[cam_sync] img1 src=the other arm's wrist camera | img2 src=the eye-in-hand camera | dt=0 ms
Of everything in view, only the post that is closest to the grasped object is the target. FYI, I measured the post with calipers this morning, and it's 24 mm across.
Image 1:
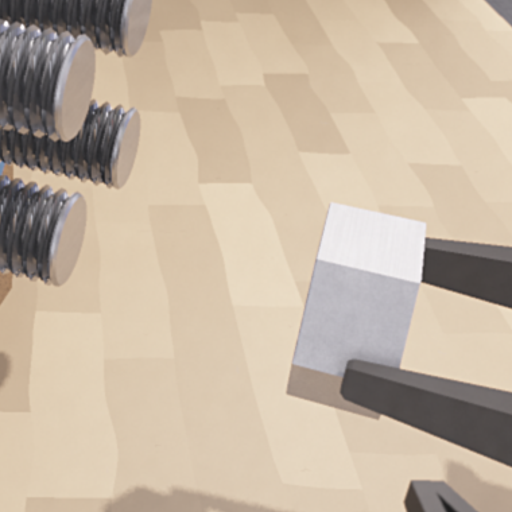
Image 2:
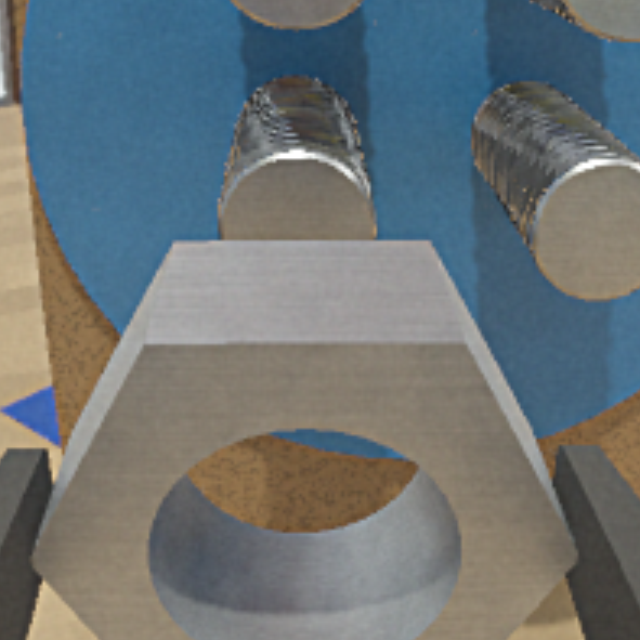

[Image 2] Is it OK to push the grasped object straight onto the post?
Yes. It's lined up and straight, so guide it straight on.
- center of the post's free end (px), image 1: (71, 240)
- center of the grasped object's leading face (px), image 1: (307, 299)
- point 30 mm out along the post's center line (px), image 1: (193, 271)
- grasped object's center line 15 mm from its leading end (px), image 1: (376, 316)
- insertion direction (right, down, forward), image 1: [-0.93, -0.22, 0.28]
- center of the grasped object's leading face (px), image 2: (302, 429)
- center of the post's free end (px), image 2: (296, 228)
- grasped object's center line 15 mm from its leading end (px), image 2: (304, 523)
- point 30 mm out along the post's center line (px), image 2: (298, 315)
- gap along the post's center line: 55.9 mm
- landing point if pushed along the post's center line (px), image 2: (298, 229)
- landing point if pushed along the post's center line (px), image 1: (72, 240)
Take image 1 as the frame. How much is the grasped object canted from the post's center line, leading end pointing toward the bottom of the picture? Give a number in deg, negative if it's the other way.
0
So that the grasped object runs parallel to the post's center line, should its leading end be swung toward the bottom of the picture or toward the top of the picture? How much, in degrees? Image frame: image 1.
0 degrees
